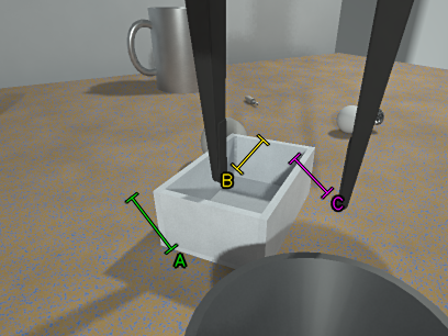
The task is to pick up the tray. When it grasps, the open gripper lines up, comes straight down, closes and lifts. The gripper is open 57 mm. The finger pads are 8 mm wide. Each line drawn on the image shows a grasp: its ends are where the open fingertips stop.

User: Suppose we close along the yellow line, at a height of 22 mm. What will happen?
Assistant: It's held firmly, and lifts cleanly.
